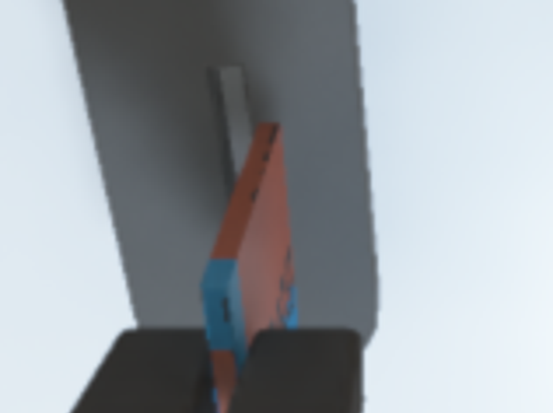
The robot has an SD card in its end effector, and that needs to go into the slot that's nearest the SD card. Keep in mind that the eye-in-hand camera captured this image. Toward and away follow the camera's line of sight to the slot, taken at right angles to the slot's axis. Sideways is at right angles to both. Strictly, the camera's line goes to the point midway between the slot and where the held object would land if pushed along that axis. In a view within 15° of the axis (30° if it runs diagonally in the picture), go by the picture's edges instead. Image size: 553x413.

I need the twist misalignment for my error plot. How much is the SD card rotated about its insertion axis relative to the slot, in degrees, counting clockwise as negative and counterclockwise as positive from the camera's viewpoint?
-2°
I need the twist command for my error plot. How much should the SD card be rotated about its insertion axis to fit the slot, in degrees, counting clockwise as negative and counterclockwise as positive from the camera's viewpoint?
2°
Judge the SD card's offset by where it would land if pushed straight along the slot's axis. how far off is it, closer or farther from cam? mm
farther, 2.5 mm
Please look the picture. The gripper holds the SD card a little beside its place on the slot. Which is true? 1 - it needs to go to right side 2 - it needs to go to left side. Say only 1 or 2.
2
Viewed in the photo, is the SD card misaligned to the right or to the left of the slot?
Right
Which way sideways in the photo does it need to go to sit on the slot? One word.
left
